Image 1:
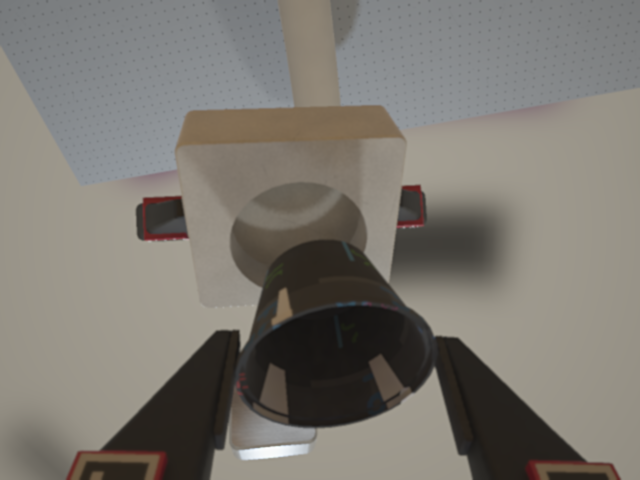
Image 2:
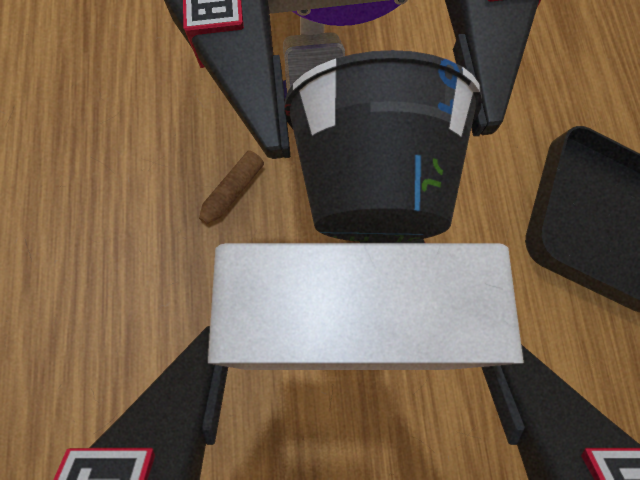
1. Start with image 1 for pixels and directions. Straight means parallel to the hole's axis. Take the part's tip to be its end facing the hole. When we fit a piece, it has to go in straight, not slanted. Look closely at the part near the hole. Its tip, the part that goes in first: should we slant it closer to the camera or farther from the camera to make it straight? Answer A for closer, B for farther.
B

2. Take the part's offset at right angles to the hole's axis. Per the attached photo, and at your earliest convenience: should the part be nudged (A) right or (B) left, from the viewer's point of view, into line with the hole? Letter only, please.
B

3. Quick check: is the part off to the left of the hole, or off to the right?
It's off to the right.

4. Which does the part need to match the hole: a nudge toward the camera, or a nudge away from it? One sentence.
It needs a nudge toward the camera.

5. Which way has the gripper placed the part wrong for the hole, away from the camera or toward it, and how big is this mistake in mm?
Away from the camera, 9.8 mm.

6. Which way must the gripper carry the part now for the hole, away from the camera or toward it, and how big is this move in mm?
Toward the camera, 9.8 mm.
